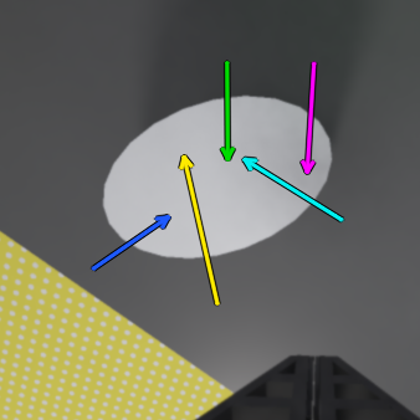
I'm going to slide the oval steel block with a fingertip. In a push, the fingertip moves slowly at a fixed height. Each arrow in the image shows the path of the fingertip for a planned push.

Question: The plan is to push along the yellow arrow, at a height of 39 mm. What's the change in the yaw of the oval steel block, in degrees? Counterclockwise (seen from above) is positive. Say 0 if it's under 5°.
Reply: -30
